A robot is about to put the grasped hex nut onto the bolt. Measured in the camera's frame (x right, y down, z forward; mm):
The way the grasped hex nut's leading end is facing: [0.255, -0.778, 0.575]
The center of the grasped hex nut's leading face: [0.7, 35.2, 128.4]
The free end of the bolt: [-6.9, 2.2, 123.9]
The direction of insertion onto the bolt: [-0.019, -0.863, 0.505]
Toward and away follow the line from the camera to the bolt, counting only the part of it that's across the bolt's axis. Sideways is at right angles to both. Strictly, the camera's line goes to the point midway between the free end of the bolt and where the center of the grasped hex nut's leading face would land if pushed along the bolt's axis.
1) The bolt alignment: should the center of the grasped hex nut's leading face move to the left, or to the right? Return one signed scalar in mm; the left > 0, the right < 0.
8
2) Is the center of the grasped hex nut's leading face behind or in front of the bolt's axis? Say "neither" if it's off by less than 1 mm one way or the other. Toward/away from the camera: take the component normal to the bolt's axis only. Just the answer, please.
Behind
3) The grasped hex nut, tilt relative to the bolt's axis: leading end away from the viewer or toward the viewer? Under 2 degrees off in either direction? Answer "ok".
Away
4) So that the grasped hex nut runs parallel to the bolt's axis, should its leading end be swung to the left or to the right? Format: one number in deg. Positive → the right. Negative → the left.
-16
